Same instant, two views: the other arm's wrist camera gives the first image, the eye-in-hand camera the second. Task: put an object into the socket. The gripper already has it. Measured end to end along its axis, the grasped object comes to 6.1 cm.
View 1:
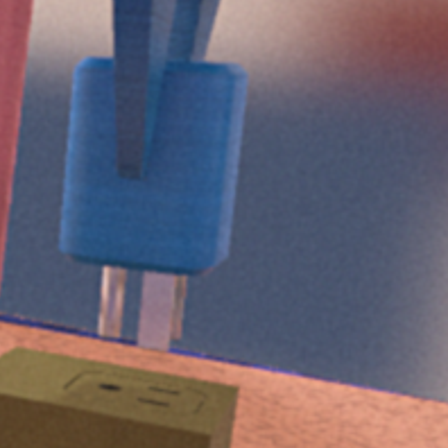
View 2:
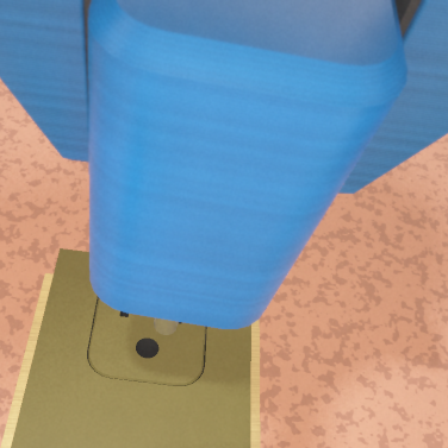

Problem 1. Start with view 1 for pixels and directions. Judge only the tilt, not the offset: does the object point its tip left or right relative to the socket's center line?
right

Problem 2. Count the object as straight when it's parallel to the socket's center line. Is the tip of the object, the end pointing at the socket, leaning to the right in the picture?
Yes

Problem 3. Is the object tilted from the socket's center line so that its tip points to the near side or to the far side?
far side

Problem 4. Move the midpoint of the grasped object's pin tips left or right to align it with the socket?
right

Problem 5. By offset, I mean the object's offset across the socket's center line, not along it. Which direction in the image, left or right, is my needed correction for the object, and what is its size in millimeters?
Right, 1.6 mm

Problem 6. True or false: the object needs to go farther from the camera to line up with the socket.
True

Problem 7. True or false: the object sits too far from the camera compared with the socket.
False

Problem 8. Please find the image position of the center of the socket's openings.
(135, 392)

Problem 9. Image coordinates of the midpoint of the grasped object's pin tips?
(135, 340)

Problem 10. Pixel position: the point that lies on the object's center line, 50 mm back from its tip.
(157, 113)

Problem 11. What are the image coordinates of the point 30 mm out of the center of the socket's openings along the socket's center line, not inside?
(153, 261)

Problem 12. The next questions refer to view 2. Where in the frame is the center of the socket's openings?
(149, 326)

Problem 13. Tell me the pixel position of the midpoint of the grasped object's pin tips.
(168, 302)

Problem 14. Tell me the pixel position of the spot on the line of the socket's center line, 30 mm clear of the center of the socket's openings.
(161, 239)

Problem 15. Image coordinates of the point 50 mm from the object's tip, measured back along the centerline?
(229, 72)

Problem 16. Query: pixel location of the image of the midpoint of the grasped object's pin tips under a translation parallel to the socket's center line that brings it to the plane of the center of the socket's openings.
(162, 331)

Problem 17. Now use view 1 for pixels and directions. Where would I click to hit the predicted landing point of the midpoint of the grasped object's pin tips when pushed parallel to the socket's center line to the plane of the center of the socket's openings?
(127, 394)

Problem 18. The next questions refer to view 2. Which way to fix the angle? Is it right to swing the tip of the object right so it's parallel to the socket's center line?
yes

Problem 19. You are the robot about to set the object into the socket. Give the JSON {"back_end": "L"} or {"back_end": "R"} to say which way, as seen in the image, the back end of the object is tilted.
{"back_end": "R"}
